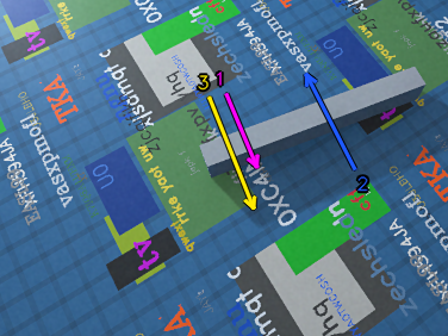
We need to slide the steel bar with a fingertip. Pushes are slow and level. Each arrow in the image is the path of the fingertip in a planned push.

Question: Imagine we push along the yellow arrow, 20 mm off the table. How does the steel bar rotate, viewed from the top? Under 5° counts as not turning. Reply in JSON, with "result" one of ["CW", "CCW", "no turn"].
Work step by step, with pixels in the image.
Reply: The push goes from [209, 97] to [253, 207].
In the image, it goes mostly down.
The center of mass is at [315, 120].
The push's line passes left of the center of mass.
Pushing down, left of the center of mass, turns it counterclockwise.
Answer: {"result": "CCW"}
